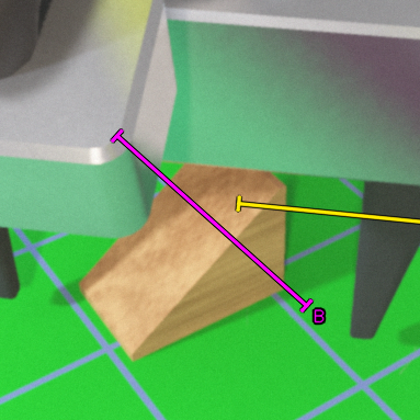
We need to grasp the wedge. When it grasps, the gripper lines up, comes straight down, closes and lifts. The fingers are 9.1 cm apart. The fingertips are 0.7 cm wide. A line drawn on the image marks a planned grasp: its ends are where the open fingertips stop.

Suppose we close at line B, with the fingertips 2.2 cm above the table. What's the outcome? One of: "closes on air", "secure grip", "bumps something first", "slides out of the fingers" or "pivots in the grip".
secure grip
